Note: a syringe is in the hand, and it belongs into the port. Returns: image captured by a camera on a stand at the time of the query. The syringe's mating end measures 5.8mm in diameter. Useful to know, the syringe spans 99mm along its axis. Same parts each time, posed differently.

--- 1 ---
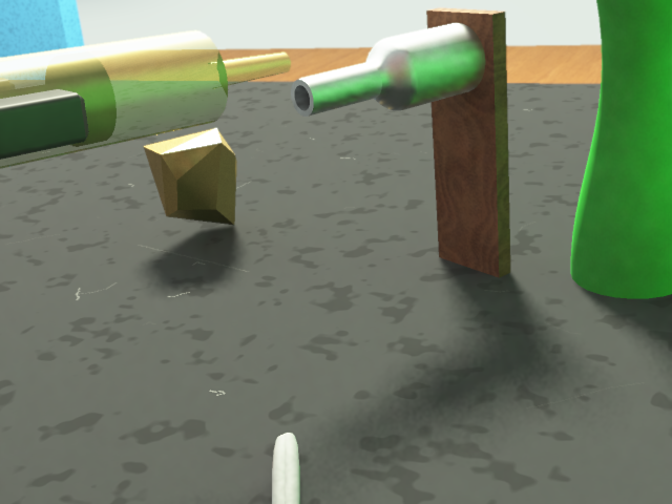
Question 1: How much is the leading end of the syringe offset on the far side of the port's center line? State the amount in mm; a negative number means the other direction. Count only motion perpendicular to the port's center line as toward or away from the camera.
-3
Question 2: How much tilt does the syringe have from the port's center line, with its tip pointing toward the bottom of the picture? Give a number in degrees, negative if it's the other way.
+2
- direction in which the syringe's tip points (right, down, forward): [0.74, -0.27, 0.61]

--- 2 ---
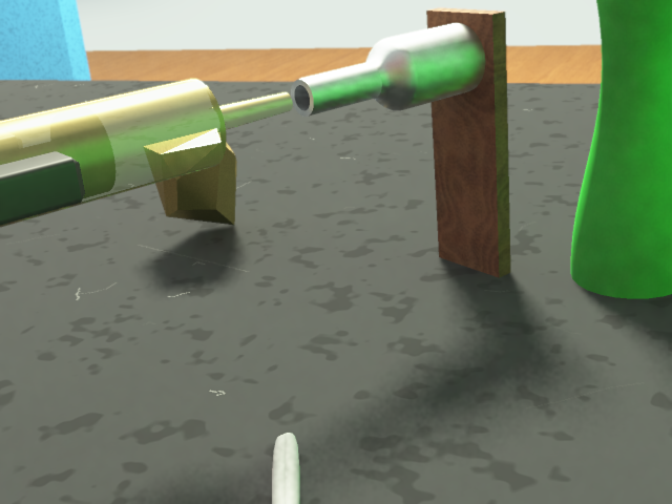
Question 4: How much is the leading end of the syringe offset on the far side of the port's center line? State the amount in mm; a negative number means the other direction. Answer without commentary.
0
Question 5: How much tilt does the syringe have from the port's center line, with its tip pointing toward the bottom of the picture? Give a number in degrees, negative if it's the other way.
0
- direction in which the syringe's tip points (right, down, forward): [0.78, -0.29, 0.55]

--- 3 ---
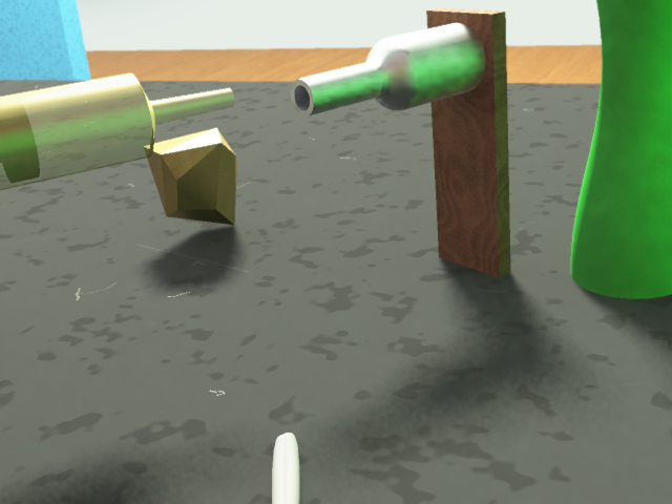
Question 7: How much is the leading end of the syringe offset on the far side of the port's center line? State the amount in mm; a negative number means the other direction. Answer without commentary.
+15
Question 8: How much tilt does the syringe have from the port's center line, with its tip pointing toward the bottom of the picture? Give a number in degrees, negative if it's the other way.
+2
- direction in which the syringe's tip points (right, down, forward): [0.87, -0.26, 0.41]

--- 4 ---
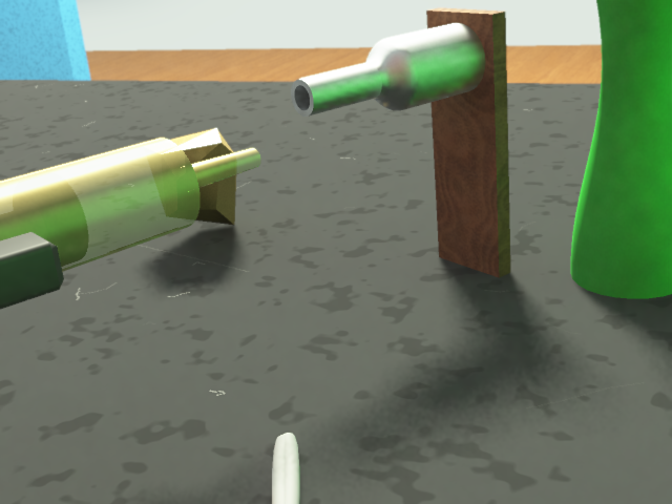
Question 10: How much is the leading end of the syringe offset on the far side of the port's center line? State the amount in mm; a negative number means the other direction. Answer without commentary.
-1
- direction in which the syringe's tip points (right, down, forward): [0.70, -0.30, 0.64]

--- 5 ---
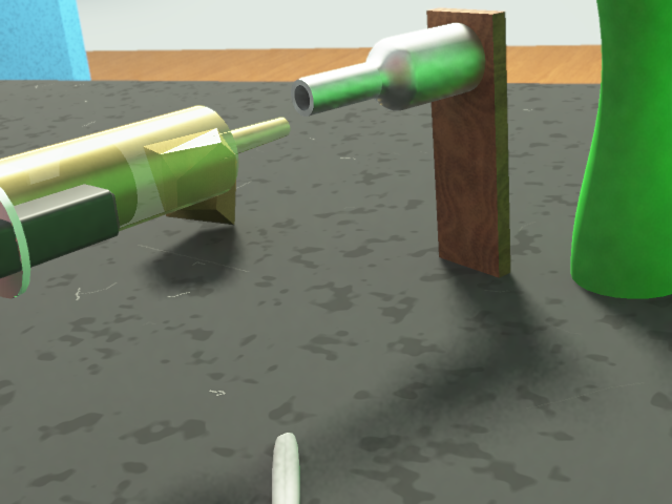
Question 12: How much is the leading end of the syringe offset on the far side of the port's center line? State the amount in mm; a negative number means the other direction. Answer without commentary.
0
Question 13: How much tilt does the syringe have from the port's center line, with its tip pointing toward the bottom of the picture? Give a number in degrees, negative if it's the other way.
-2
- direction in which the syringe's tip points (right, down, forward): [0.67, -0.31, 0.67]

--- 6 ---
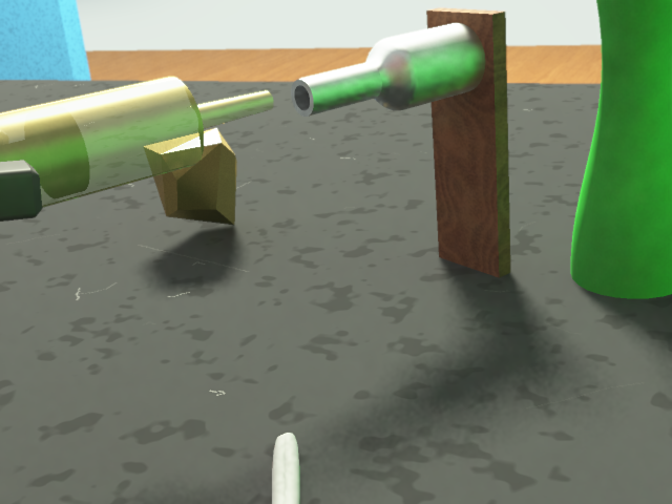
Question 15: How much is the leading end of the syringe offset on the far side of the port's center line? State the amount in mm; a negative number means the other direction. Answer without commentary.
0
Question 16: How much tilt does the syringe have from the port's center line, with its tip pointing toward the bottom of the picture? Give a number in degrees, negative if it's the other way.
0
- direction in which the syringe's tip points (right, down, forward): [0.78, -0.29, 0.55]

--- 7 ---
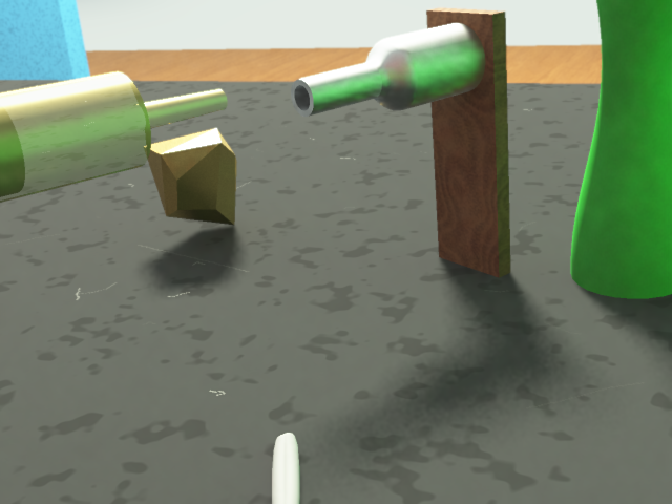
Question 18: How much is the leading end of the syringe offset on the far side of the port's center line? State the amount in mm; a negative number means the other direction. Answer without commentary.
-5
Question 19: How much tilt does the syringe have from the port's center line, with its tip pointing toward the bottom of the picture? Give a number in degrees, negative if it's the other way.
+1
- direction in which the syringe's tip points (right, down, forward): [0.76, -0.28, 0.58]
